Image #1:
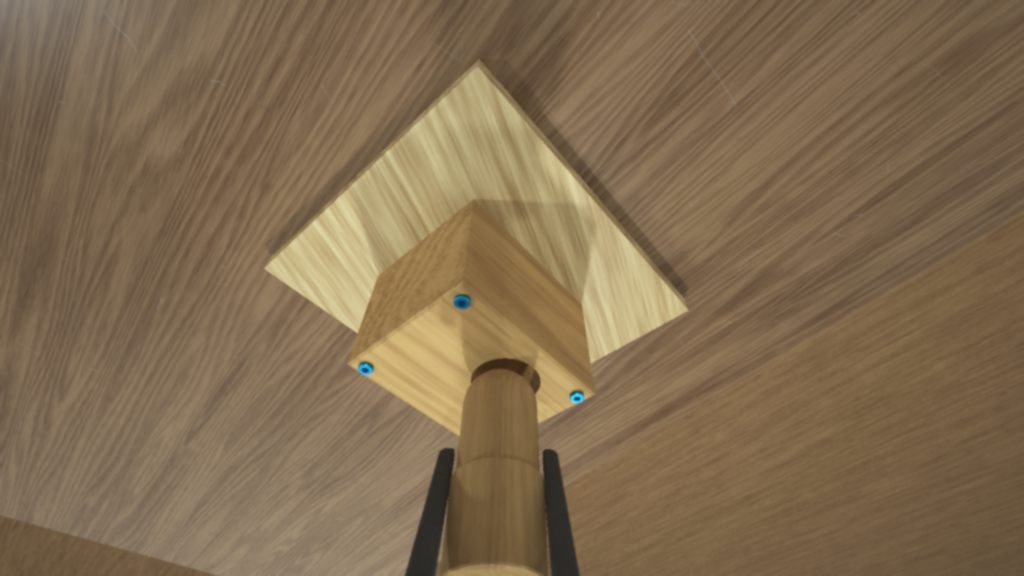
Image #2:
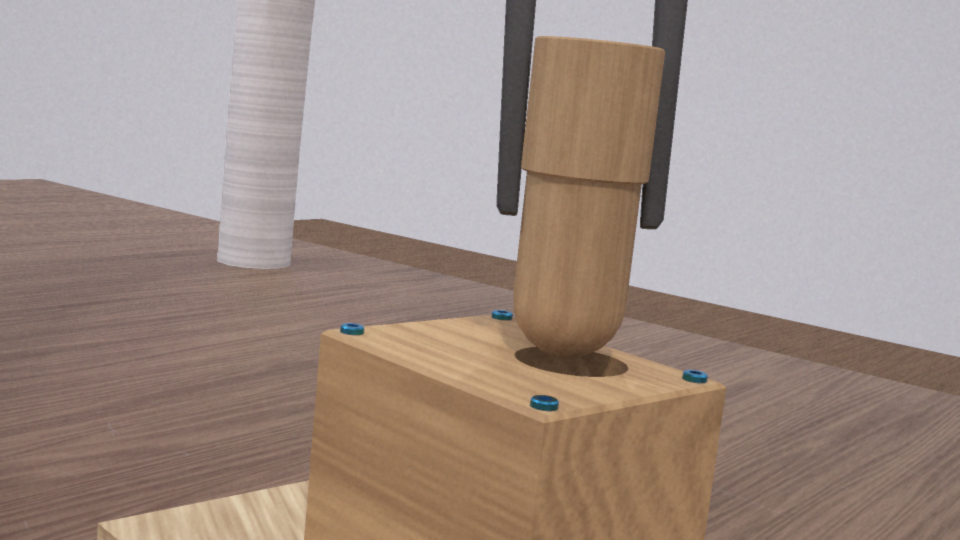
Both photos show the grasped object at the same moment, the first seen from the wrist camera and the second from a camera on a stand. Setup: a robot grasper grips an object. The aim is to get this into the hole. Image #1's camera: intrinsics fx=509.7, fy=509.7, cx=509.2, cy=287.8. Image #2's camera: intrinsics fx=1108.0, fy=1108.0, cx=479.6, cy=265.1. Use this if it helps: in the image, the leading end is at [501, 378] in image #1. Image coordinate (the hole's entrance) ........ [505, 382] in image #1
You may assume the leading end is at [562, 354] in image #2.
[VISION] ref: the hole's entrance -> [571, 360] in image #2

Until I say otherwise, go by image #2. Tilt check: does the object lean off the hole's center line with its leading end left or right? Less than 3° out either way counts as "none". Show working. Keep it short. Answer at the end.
Leading end at [562, 354]
50 mm back along its center line: [586, 153]
If it were straight, that would be at [586, 153]
The difference has a component of 0.0 px right
At about 4.18 px/mm, that's 0.0 / 4.18 = 0.0 mm
Its rear end leans asin(0.0 / 50) = 0° that way
=> none
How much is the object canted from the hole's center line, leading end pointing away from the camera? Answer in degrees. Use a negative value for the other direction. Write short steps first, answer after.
If it were straight, the object would be seen about 77° from end-on
It's seen about 77° from end-on
Its rear end leans 77 - 77 = 0°
=> 0
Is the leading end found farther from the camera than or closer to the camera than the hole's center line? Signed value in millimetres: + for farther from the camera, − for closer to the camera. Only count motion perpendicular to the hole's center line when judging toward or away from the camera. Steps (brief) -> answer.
Image #2: leading end at [562, 354], hole at [571, 360]
Image #1: leading end at [501, 378], hole at [505, 382]
Let g be the gap along the axis, d the offset away from image #2's camera, and s the offset to the right in image #2
s ≈ -2.2 mm
In image #2 it looks 1.2 mm out along the axis: 0.97 g + 0.24 d = 1.2
In image #1 it looks -1.4 mm out along the axis: 0.76 g - 0.65 d + 0.08 s = -1.4
Solving: g = 0.6 mm, d = 2.6 mm
=> +2.6
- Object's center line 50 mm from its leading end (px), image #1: [496, 498]
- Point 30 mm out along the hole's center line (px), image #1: [504, 447]
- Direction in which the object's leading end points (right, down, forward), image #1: [0.01, -0.63, 0.78]
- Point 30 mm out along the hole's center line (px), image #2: [585, 240]
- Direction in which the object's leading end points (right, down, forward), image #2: [-0.10, 0.98, 0.16]
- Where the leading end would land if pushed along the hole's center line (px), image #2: [562, 357]
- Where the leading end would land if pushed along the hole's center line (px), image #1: [501, 377]
